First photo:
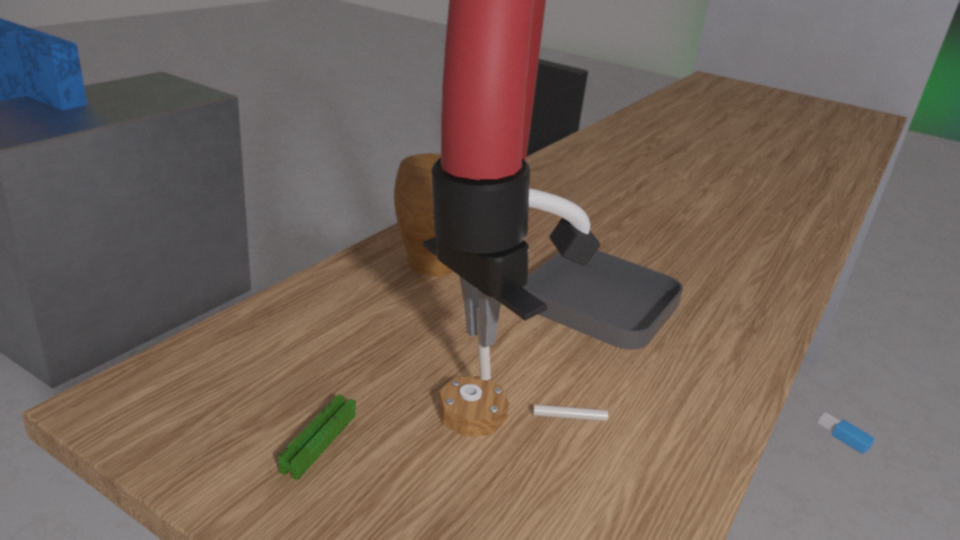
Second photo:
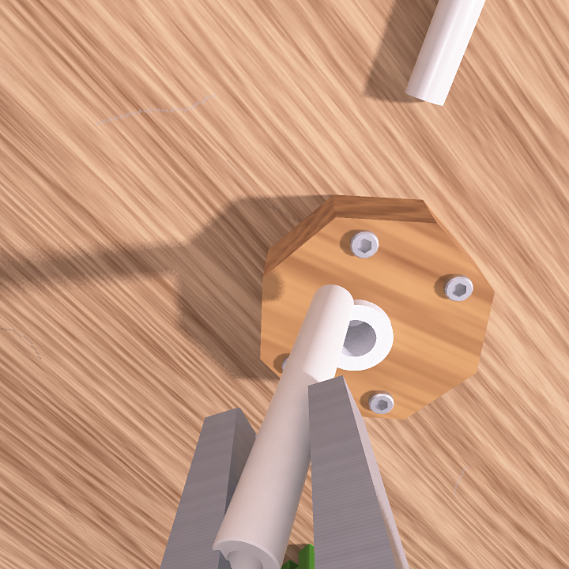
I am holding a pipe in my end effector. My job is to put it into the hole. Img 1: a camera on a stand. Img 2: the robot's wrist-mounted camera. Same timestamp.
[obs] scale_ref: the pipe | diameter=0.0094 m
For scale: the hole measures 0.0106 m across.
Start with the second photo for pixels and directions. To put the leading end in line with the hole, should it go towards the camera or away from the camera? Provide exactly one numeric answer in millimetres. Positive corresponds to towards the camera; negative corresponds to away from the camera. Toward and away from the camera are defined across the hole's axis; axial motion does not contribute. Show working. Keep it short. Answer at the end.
The second photo: leading end at [333, 302], hole at [354, 338]
The first photo: leading end at [485, 377], hole at [470, 391]
Let g be the gap along the axis, d the offset away from the second photo's camera, and s the offset to the right in the second photo
s ≈ -4.3 mm
In the second photo it looks -8.6 mm out along the axis: 0.51 g + 0.86 d + 0.03 s = -8.6
In the first photo it looks 13.0 mm out along the axis: 0.78 g - 0.28 d - 0.56 s = 13.0
Solving: g = 8.3 mm, d = -14.8 mm
Answer: -14.8

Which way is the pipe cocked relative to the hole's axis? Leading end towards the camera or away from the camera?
Towards

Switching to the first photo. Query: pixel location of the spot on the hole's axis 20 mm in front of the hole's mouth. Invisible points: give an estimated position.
[472, 372]

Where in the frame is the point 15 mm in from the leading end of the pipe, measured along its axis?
[484, 362]

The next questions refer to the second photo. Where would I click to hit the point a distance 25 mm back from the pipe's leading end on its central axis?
[309, 371]

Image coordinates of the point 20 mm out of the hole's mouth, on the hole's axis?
[360, 385]

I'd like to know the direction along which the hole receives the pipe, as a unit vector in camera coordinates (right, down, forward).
[0.05, -0.42, 0.90]

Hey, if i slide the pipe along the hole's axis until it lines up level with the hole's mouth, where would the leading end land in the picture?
[332, 286]

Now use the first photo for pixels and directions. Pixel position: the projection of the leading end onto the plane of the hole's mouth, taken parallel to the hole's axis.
[484, 385]

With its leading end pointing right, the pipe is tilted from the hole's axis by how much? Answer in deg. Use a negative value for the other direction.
9

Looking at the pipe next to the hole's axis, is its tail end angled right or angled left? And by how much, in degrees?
9 deg left
